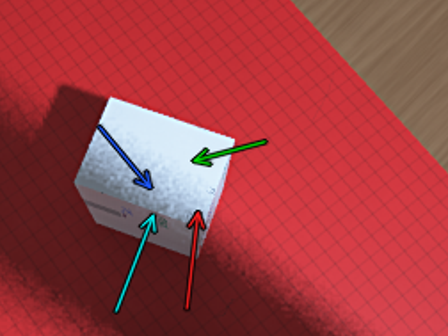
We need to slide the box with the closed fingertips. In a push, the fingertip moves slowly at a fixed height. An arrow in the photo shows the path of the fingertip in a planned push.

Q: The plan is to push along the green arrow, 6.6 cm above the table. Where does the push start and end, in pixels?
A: From [265, 141] to [194, 160]

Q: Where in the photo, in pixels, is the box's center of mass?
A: [157, 185]

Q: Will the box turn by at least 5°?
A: No
